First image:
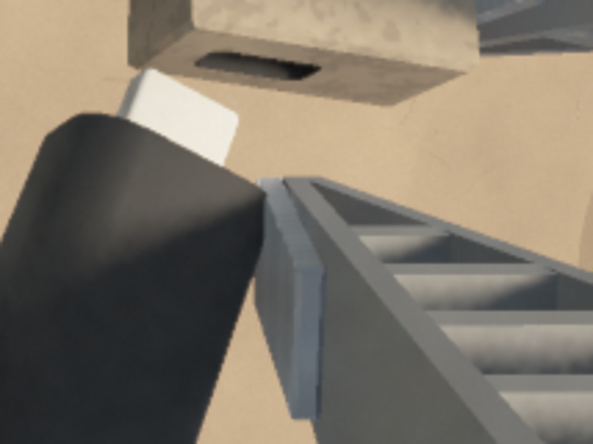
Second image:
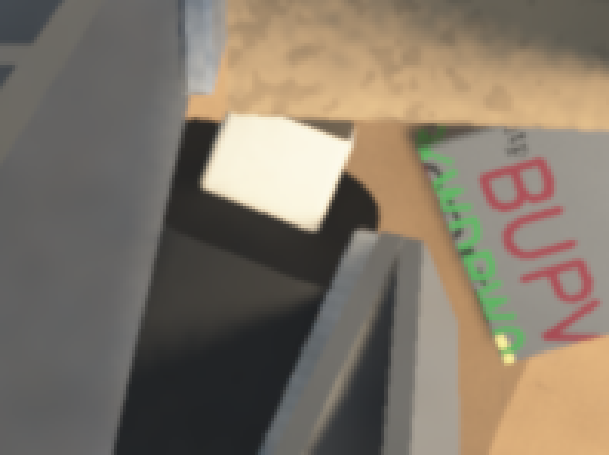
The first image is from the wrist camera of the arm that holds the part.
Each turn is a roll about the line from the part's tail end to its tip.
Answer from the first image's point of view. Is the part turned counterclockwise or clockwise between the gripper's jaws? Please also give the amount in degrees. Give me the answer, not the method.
Clockwise, 22 deg

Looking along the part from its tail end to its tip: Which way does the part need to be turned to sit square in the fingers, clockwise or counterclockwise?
Counterclockwise
